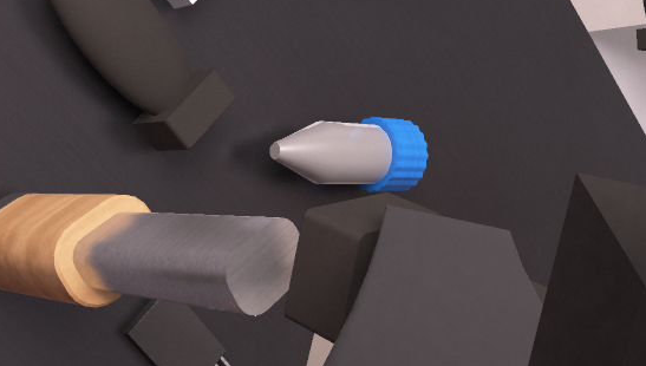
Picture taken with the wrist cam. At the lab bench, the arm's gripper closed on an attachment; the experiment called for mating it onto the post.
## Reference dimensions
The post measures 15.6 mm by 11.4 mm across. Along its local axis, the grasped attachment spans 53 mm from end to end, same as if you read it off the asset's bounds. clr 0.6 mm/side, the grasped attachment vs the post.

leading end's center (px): [338, 251]
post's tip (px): [268, 265]
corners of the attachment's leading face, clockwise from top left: [303, 208], [389, 190], [368, 287], [281, 318]
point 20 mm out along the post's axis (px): [355, 274]
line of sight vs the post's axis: 38.1°
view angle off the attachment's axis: 57.6°
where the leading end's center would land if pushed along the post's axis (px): [277, 246]

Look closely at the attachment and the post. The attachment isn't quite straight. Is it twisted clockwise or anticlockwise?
clockwise

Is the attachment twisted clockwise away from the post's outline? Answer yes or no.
Yes

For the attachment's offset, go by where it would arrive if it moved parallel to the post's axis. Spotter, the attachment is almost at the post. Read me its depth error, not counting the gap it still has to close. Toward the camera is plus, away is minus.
-1.4 mm

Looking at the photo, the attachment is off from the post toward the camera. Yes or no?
No

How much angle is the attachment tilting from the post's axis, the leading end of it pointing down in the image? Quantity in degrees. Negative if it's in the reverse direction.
-17.1

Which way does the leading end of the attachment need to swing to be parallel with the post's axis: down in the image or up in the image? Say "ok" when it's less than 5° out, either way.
down

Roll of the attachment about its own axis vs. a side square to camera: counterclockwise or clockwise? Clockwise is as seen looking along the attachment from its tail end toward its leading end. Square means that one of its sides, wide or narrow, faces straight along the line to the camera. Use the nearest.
counterclockwise

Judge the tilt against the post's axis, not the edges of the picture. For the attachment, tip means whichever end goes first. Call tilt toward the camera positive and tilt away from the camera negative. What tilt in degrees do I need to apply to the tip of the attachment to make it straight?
-13.8°

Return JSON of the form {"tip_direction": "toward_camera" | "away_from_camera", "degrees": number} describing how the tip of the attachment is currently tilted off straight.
{"tip_direction": "toward_camera", "degrees": 13.8}
